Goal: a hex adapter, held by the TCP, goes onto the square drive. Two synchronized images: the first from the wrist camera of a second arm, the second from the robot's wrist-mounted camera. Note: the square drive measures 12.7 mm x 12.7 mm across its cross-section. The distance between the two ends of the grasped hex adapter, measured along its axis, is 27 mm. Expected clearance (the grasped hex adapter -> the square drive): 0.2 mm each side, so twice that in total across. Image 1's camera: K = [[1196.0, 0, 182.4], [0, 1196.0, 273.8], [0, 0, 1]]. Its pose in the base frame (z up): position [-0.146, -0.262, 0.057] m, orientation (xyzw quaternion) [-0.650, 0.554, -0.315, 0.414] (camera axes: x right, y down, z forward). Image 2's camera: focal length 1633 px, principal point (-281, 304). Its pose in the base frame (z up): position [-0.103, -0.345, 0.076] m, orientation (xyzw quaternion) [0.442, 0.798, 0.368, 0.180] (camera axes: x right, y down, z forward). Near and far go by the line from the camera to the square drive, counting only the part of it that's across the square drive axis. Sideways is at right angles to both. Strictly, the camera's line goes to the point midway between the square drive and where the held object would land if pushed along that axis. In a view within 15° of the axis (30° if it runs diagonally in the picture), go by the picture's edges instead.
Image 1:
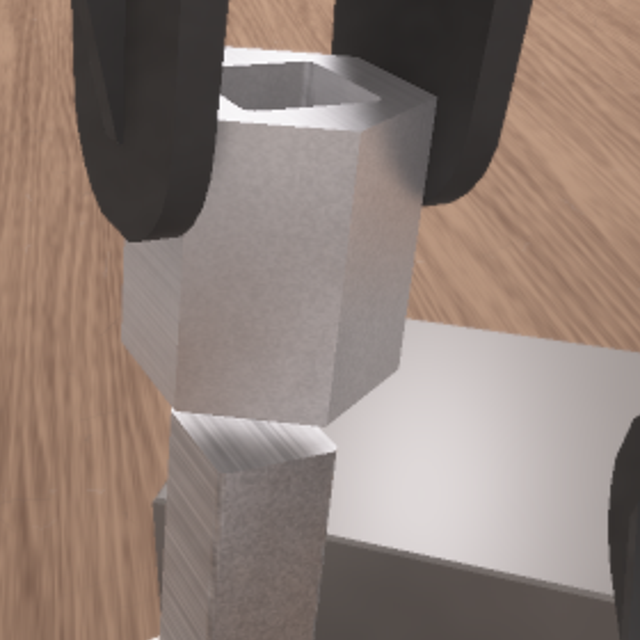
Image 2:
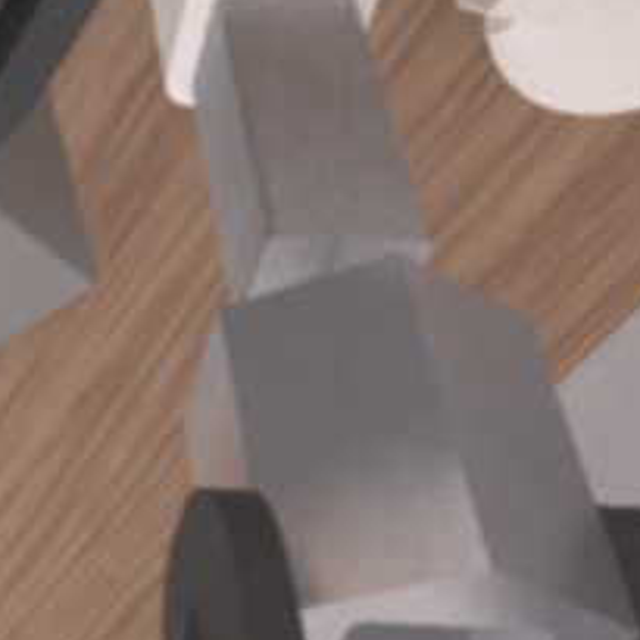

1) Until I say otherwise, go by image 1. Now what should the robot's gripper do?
It's lined up and straight, so guide it straight on.
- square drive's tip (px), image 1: (252, 428)
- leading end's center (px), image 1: (258, 358)
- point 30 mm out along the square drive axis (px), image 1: (277, 137)
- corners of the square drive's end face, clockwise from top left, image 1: (168, 406), (279, 386), (340, 450), (220, 475)
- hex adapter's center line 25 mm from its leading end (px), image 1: (279, 106)
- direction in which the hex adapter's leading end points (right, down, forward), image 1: [-0.05, 0.91, 0.42]
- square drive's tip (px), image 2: (331, 292)
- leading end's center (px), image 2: (349, 366)
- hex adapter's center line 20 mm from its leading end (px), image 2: (402, 587)
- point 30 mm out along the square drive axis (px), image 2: (409, 613)
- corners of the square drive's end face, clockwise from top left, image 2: (269, 234), (435, 240), (388, 345), (234, 339)
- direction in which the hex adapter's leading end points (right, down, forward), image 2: [0.07, -0.75, 0.66]
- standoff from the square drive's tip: 8 mm
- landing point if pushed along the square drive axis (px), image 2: (331, 292)
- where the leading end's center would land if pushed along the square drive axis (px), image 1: (252, 428)
